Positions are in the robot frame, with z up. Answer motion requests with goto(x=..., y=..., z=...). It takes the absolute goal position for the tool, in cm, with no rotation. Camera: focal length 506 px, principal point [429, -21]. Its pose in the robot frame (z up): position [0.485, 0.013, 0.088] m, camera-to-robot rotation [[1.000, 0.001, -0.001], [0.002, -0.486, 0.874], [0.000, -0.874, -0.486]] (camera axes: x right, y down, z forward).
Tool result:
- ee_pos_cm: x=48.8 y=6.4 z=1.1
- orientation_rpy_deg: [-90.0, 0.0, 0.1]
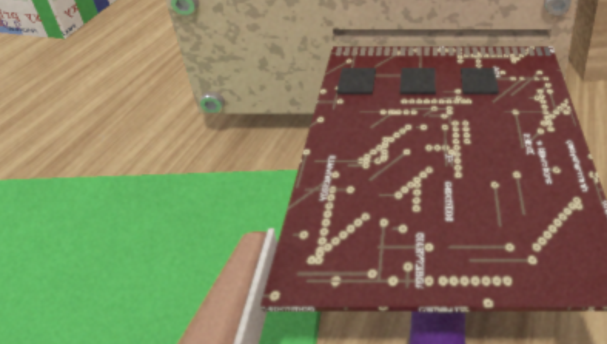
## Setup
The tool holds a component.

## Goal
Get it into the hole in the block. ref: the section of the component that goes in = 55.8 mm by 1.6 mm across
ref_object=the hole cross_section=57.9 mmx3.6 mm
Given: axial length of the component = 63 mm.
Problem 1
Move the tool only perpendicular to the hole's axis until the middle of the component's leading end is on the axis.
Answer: goto(x=48.8, y=6.4, z=1.1)
